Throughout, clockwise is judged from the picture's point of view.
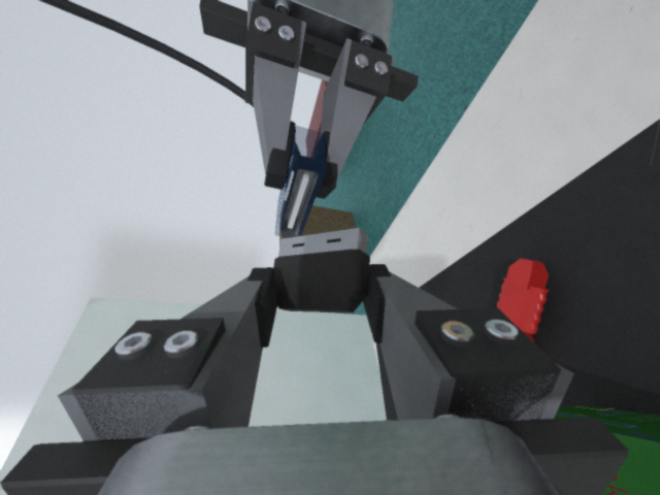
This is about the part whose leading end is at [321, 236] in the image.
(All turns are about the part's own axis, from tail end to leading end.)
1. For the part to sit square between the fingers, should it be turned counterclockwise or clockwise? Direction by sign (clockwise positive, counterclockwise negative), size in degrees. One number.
32

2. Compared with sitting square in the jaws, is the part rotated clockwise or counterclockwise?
Counterclockwise
